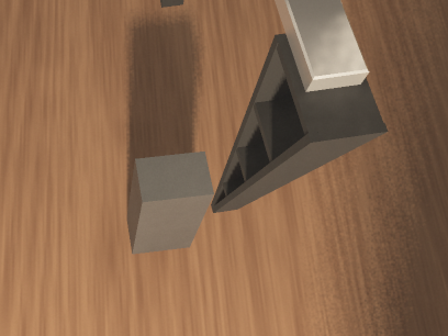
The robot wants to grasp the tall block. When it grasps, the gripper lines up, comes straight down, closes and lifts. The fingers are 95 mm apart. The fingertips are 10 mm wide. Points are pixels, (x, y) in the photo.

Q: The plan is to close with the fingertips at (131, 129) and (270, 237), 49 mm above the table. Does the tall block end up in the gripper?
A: No
